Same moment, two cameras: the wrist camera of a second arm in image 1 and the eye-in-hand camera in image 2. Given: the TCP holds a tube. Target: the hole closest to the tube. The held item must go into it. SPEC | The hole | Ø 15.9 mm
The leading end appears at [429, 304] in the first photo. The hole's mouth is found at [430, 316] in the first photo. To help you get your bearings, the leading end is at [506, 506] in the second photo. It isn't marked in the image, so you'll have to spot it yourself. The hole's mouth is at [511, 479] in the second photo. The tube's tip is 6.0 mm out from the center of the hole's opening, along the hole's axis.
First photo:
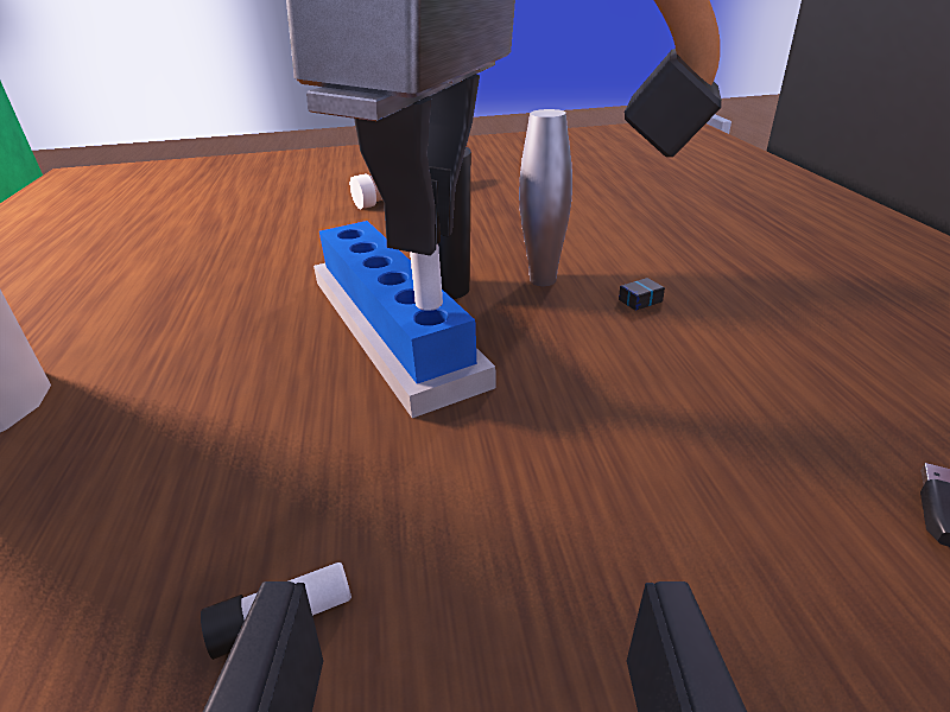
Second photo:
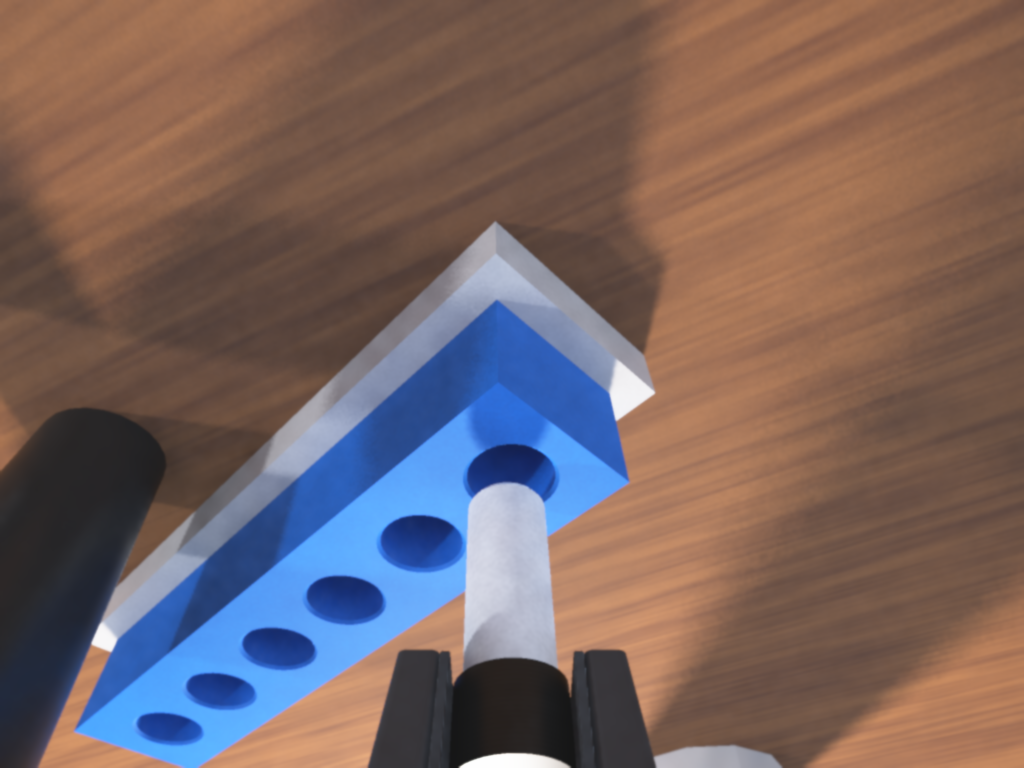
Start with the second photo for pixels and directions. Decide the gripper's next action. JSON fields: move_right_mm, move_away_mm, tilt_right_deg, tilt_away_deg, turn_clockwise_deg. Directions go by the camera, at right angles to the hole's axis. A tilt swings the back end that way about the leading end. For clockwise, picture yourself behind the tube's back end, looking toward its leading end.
{"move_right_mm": 1.0, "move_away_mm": -0.5, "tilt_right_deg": 0, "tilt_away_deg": 0, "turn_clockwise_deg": 0}
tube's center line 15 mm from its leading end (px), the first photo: [426, 276]
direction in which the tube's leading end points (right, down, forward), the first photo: [0.04, 0.83, 0.56]
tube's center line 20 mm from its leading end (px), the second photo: [509, 607]
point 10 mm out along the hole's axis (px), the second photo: [512, 522]
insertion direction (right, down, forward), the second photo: [-0.03, -0.61, 0.79]
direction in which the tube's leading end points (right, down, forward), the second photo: [-0.02, -0.61, 0.79]
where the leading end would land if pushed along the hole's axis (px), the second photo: [505, 481]
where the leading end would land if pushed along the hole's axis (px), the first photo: [430, 315]
